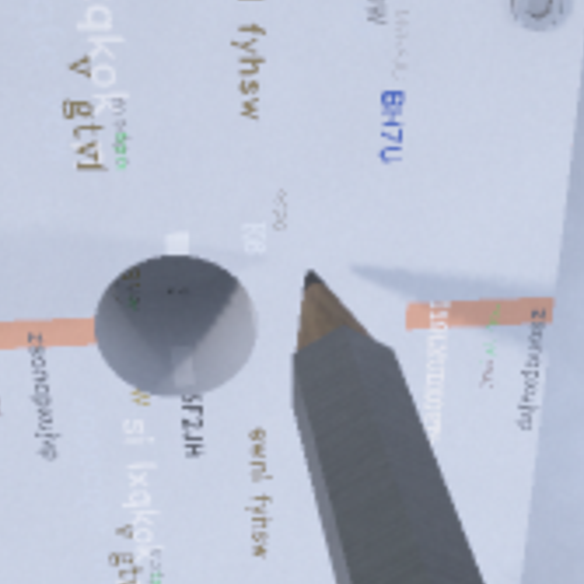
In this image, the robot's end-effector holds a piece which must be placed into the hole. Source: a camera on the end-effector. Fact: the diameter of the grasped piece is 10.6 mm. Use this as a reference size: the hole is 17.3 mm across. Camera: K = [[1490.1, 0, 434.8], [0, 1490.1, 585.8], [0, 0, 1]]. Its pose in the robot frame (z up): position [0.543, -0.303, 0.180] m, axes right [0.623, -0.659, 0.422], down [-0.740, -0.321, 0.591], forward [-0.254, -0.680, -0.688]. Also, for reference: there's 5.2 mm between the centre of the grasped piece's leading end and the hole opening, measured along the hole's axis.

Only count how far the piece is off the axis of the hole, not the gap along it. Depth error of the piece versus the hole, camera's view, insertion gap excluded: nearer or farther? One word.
nearer
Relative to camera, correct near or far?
Far
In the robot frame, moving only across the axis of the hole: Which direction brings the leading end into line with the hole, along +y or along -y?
+y
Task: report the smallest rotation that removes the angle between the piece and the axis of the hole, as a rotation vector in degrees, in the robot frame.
[3, -3, 1]
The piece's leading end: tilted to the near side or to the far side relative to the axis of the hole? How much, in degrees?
far side, 5°
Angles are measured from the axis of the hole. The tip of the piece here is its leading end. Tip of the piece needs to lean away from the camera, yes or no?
No
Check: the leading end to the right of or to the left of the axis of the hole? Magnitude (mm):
right, 15 mm
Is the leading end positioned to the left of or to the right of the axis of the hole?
right
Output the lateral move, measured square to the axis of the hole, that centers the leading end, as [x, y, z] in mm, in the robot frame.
[-15.0, 4.8, -3.3]
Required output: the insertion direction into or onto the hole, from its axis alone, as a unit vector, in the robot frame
[0.15, -0.18, -0.97]
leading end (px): (310, 274)
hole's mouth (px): (176, 328)
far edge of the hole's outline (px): (192, 396)
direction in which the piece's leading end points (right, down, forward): [-0.19, -0.56, 0.80]
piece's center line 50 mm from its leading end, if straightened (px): (393, 578)
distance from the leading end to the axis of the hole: 16 mm
